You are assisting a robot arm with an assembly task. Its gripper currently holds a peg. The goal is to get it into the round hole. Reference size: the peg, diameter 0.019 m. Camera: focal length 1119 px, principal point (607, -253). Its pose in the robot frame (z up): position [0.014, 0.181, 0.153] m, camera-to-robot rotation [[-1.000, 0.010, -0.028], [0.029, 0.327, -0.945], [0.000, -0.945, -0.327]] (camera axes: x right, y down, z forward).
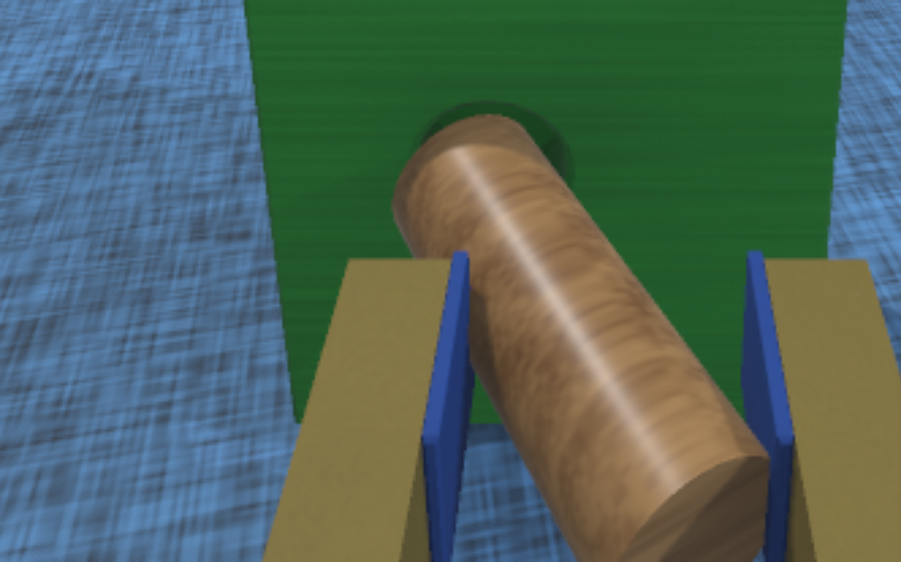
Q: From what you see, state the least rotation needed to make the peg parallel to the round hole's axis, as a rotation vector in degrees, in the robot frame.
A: [2, 0, -30]
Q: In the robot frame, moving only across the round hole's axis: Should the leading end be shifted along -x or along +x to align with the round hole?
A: -x
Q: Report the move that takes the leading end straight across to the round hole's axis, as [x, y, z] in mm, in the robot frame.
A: [-2.3, 0.1, -4.5]
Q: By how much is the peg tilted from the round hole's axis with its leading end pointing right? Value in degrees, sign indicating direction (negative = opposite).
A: -30.4
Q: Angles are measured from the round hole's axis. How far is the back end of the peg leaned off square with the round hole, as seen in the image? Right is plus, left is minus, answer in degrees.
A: 30.4°
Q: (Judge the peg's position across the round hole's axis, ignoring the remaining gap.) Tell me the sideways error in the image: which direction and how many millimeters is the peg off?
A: Left, 3 mm
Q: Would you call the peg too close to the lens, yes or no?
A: Yes
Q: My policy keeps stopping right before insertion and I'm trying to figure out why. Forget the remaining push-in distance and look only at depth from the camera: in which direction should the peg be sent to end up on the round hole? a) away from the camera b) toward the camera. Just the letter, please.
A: a
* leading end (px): (465, 181)
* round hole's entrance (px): (490, 171)
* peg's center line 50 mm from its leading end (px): (692, 536)
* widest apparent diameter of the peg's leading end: 160 px
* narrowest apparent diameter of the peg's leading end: 106 px
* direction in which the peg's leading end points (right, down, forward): [-0.51, -0.32, 0.80]
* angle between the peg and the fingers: 30.5 deg
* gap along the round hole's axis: 0.7 cm
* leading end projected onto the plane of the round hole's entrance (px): (471, 143)
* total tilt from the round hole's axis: 30.5 deg
